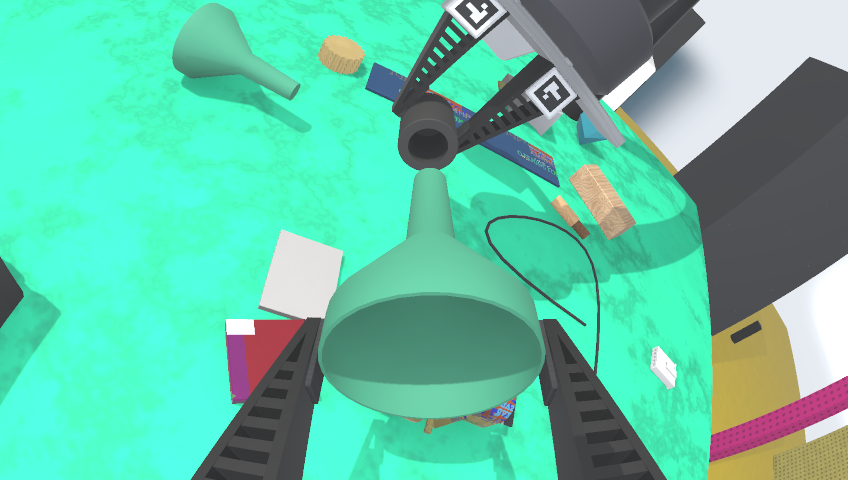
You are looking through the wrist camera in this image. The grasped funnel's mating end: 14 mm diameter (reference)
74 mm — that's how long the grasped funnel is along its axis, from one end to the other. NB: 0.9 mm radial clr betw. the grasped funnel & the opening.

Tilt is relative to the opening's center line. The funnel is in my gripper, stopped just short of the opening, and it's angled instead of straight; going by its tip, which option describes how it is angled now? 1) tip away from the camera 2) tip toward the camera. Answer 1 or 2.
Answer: 1
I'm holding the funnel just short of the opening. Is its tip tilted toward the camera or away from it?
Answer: Away from the camera.
